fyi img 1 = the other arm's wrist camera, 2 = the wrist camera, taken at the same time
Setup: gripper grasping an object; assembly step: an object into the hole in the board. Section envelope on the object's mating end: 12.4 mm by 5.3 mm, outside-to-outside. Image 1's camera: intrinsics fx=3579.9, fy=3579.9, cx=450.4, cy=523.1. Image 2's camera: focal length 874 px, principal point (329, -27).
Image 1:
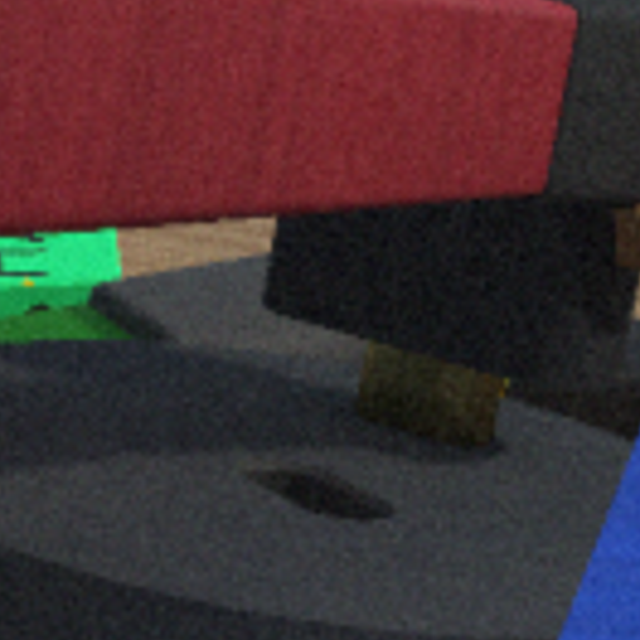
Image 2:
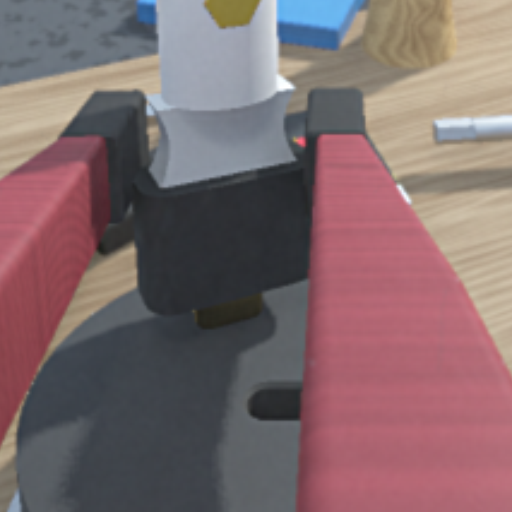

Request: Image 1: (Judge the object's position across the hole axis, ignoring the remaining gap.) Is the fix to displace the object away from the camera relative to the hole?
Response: No
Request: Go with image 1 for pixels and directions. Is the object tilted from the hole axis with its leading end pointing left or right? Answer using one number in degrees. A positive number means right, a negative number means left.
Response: -1
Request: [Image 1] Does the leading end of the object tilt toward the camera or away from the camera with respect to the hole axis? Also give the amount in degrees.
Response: 2° toward
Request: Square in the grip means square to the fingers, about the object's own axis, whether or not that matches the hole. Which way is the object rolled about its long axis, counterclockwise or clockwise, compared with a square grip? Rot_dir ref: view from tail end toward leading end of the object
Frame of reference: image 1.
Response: counterclockwise
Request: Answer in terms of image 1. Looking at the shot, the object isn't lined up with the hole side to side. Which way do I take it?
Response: Left
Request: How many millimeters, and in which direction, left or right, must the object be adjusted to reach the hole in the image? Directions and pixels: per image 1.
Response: 7.9 mm, left
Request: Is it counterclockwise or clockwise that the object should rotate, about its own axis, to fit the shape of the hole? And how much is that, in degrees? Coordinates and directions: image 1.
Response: 26° clockwise
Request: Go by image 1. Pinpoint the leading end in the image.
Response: (422, 429)
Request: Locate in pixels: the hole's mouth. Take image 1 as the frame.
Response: (314, 488)
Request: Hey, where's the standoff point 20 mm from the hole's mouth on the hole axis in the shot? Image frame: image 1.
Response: (354, 239)
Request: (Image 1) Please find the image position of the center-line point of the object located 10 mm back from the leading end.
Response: (444, 314)
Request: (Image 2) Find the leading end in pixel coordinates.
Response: (229, 315)
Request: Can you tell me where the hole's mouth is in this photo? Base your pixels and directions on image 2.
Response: (292, 400)
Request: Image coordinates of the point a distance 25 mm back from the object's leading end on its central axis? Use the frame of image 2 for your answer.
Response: (224, 185)
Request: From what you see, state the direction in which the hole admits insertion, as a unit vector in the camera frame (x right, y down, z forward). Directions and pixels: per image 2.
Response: [0.00, 0.97, 0.25]
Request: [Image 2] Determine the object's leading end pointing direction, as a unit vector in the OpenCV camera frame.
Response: [0.01, 0.98, 0.21]
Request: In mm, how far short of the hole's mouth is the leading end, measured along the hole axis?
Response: 0.3 mm
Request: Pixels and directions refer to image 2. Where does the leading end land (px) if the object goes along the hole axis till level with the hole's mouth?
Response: (229, 316)
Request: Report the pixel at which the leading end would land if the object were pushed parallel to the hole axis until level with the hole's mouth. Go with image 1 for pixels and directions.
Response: (422, 432)
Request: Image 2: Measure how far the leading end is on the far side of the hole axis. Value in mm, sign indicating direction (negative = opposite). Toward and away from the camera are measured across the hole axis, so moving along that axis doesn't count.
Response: +21.5
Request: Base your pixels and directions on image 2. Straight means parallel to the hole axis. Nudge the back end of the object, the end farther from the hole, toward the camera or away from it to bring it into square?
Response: Toward the camera
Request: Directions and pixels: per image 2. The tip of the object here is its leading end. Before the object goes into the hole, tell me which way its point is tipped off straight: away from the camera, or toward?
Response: Toward
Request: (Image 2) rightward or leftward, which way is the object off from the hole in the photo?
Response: leftward
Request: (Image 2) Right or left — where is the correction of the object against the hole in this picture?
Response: Right
